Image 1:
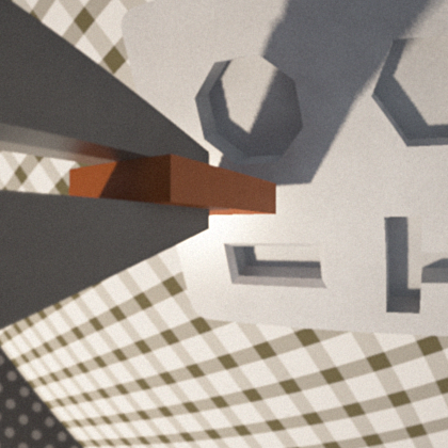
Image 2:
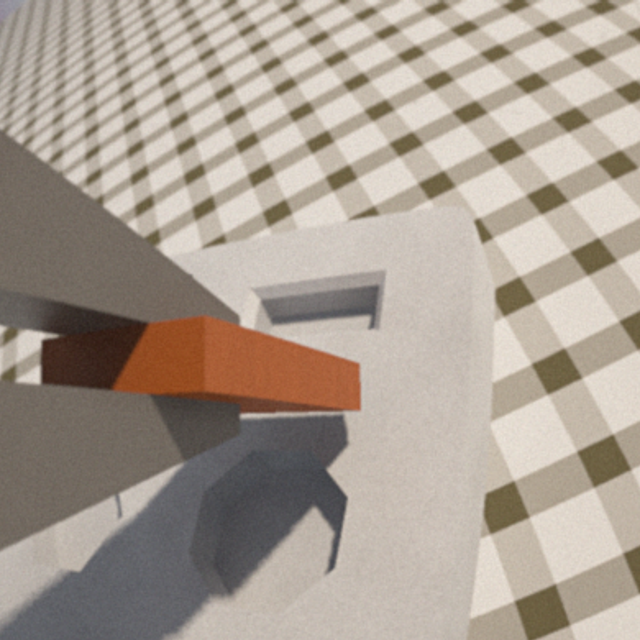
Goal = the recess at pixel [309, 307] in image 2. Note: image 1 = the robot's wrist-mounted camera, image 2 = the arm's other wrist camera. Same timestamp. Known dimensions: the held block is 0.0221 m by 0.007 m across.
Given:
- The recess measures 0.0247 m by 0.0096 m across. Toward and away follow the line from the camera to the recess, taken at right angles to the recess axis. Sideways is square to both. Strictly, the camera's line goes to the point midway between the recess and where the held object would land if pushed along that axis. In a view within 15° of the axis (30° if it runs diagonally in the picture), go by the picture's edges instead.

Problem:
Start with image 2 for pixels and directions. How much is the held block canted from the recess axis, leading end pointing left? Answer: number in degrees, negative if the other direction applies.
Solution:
-15
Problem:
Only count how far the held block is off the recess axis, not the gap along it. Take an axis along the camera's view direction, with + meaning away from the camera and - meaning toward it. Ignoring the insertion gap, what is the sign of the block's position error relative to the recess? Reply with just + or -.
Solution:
-
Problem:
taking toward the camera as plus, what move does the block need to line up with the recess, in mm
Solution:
-19.2 mm
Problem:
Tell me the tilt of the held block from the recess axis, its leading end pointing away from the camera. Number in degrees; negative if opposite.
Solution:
+20
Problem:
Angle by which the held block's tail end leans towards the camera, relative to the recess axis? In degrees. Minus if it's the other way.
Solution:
+20
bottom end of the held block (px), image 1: (233, 200)
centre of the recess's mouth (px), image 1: (274, 265)
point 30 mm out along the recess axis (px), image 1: (229, 331)
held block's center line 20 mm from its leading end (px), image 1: (186, 193)
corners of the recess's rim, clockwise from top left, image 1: (230, 248), (317, 249), (320, 282), (236, 278)
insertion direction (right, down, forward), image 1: [0.50, -0.41, 0.76]
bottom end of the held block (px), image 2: (292, 389)
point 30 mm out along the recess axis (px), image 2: (225, 196)
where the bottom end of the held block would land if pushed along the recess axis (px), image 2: (313, 413)
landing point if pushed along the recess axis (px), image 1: (245, 189)
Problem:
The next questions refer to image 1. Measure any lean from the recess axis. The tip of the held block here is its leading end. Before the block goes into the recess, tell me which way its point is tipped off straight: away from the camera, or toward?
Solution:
Away
